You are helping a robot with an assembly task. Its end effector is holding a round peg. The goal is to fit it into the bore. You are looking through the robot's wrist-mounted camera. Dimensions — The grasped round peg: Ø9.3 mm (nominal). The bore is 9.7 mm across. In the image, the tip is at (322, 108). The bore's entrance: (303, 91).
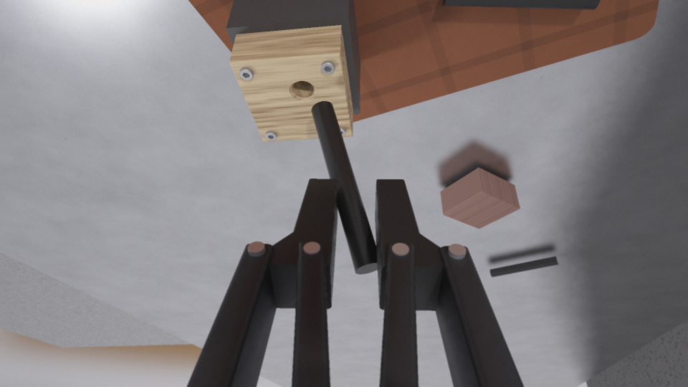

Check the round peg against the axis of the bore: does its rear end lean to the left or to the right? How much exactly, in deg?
right, 15.6°
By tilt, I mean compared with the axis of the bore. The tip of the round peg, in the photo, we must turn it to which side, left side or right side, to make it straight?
right
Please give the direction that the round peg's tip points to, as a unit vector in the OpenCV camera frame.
[-0.24, -0.84, 0.48]
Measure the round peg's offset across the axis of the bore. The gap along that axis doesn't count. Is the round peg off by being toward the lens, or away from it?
Toward the lens, 1 mm.
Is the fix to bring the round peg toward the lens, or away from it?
Away from the lens, 1 mm.
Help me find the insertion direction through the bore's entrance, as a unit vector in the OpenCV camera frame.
[0.02, -0.84, 0.54]
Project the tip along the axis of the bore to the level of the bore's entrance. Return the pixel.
(323, 90)
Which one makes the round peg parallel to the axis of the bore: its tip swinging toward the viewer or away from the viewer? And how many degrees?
away, 1.0°
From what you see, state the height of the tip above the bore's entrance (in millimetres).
10 mm
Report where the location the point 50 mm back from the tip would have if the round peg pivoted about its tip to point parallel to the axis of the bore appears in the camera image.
(314, 214)
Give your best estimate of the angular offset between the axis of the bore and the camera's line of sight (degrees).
44.2°
